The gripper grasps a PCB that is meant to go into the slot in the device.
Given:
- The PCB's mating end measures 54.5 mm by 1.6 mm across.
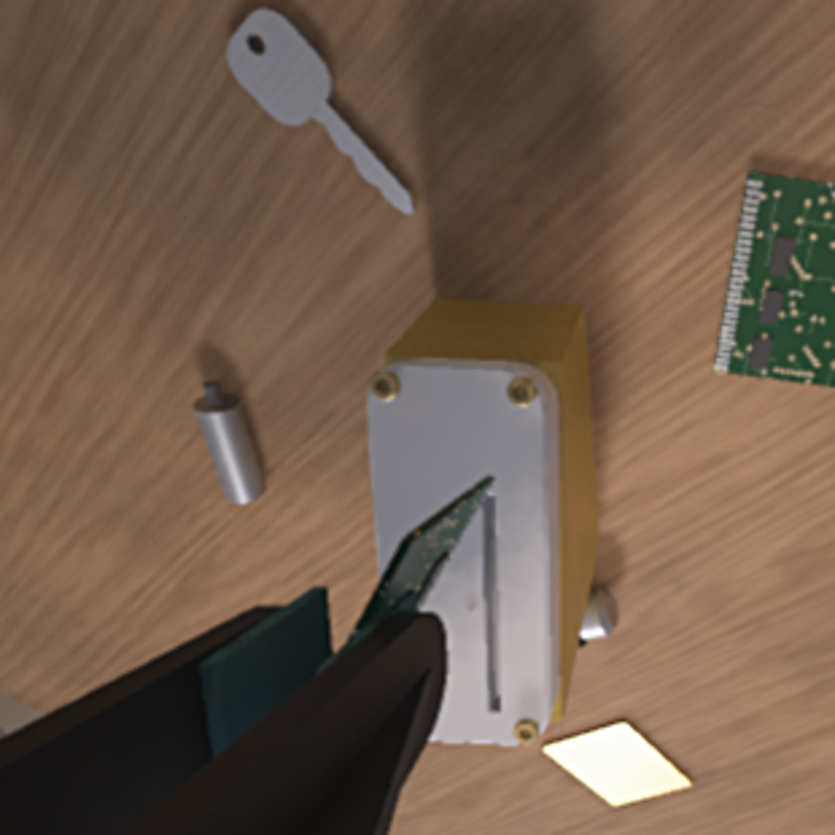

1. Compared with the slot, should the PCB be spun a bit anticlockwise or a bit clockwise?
anticlockwise
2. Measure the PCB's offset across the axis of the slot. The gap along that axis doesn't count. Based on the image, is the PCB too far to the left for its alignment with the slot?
Yes
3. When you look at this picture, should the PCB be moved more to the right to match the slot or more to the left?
right
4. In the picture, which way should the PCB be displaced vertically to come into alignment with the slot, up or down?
Down
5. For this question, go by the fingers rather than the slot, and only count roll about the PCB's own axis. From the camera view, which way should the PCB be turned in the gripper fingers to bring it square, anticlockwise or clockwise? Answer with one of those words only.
anticlockwise
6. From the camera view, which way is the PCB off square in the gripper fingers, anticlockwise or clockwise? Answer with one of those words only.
clockwise
